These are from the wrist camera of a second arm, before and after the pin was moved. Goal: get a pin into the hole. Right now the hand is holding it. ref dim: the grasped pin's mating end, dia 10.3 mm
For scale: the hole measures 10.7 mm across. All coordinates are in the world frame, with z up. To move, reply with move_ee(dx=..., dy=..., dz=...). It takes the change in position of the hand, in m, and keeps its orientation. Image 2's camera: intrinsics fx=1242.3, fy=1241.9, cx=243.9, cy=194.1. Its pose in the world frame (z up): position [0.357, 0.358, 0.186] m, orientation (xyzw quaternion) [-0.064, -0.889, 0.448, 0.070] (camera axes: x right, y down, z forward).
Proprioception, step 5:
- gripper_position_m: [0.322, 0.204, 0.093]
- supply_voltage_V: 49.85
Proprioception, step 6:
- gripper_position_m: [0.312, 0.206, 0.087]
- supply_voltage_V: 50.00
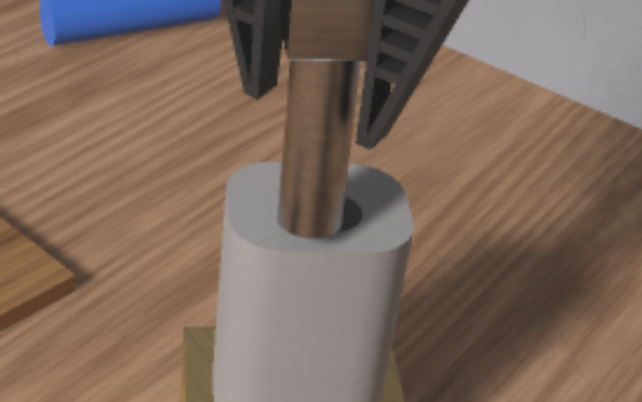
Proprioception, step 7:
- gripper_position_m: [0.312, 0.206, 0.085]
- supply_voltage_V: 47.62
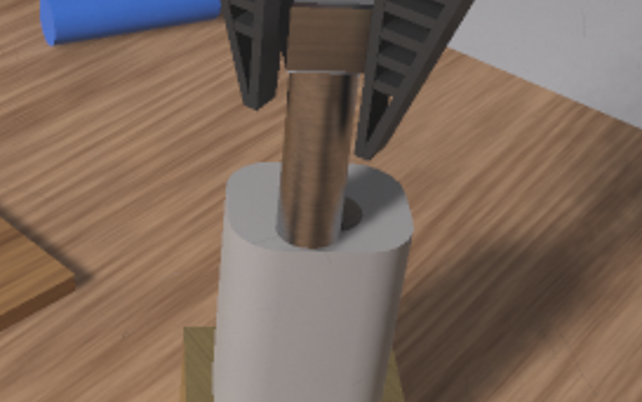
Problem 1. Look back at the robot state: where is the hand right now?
[0.312, 0.206, 0.085]
